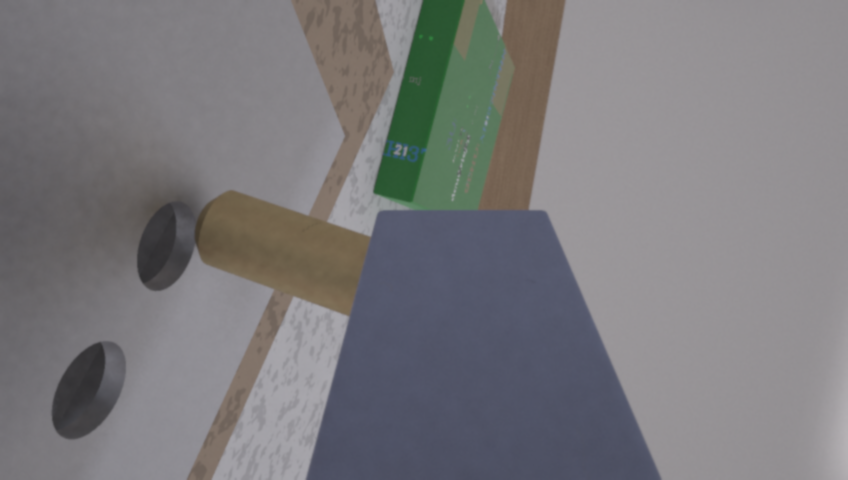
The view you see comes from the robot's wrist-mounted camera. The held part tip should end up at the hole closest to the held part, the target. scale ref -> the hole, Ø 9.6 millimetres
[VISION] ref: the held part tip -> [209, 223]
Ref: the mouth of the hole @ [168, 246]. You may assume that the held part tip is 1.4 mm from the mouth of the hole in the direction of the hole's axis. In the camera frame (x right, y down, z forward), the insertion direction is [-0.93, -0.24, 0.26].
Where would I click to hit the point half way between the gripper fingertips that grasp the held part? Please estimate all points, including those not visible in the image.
[458, 280]
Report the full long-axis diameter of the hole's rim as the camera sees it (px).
93 px
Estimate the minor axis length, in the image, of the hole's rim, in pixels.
54 px
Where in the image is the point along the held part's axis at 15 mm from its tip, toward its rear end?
[334, 267]
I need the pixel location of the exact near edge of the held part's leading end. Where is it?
[197, 219]
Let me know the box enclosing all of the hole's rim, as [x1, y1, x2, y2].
[137, 201, 196, 291]
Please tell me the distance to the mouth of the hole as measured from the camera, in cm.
8.0 cm
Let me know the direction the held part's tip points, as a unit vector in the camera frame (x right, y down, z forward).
[-0.93, -0.31, 0.19]
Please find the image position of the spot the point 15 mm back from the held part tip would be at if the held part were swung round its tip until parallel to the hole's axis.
[333, 257]
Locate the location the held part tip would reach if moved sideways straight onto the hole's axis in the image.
[179, 249]
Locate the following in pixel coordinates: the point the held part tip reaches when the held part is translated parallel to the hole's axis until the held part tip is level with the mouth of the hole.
[198, 220]
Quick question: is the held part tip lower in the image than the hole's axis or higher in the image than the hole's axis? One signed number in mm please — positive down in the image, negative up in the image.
-4
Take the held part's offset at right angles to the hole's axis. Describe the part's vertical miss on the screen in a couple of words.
Too far up
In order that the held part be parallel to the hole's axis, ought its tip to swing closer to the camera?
No
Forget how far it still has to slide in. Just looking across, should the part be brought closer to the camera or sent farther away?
closer
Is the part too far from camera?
Yes
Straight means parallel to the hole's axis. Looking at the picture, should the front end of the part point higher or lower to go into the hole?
lower
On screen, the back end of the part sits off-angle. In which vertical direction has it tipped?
Down
